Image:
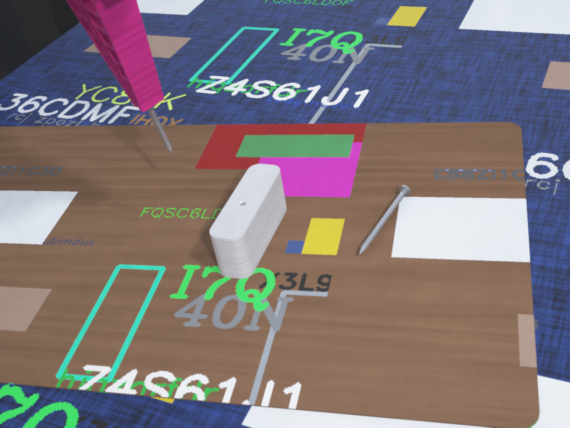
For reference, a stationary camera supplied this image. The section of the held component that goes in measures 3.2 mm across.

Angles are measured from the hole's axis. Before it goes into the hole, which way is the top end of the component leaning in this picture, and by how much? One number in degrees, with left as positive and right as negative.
8.4°
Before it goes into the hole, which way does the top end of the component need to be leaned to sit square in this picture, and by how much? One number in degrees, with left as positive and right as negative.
-8.4°
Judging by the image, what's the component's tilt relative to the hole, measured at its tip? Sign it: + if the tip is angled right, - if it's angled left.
8.4°
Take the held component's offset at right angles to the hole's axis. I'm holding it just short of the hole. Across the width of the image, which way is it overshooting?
To the left.
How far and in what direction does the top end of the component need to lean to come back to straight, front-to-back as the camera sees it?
2.9° away from the camera
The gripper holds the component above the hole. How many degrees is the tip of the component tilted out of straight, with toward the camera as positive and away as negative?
-2.9°
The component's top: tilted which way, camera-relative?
Toward the camera.
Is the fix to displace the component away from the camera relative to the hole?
No
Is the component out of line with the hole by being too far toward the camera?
No
